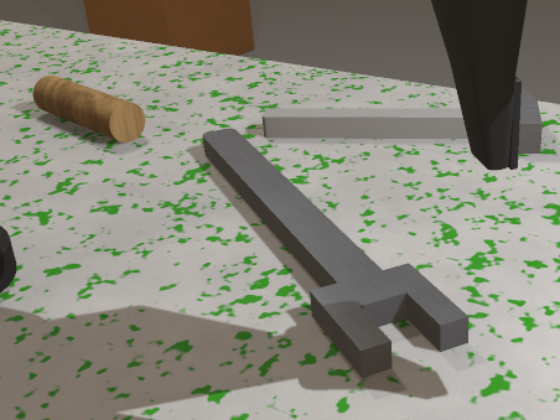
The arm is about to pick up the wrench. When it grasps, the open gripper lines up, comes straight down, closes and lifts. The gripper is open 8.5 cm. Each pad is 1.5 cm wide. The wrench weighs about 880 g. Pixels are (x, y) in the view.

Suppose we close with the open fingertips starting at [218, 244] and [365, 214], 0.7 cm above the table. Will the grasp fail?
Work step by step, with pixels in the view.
Way in: clear.
The fingers overlap it by 0.7 cm from their tips.
Width at the pads: 2.4 cm
Once gripped, the pads press on it about 5° from head-on.
Weight: about 880 g
Center of mass: [302, 227], 0.1 cm horizontally from the middle of where it's gripped
The pads can hold that.
Answer: No
